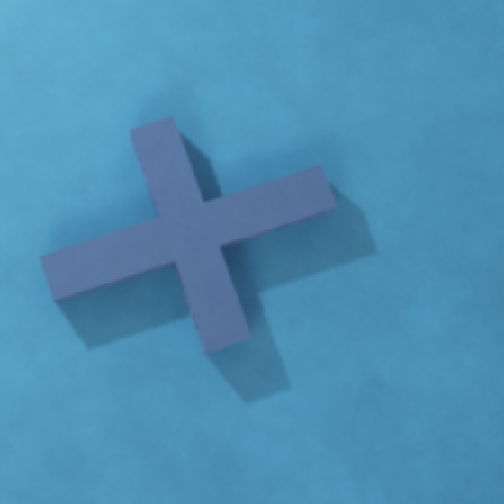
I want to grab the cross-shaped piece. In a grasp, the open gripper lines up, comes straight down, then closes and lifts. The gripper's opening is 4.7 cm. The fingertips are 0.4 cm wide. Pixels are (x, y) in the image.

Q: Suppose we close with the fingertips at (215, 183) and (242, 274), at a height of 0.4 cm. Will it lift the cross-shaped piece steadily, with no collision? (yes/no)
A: yes
